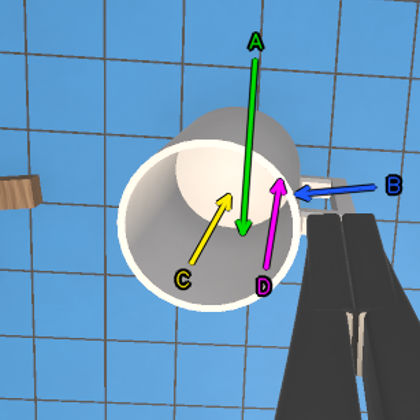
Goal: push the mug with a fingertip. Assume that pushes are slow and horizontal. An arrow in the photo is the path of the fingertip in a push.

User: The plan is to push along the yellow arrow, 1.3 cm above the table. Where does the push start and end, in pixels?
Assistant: From (191, 262) to (228, 196)

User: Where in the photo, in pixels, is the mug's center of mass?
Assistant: (237, 190)

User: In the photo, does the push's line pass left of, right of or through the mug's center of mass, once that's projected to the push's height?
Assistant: Through it

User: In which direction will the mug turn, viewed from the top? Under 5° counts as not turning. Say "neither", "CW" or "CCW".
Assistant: neither
